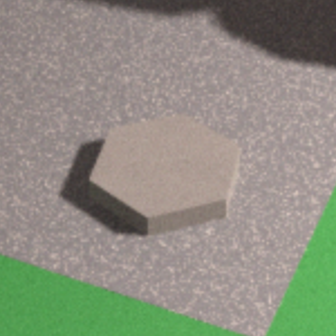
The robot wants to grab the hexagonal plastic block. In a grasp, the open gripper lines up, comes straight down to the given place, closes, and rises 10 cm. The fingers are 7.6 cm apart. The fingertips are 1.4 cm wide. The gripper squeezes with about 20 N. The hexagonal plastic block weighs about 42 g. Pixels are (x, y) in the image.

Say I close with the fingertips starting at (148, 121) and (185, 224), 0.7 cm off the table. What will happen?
It's held firmly, and lifts cleanly.
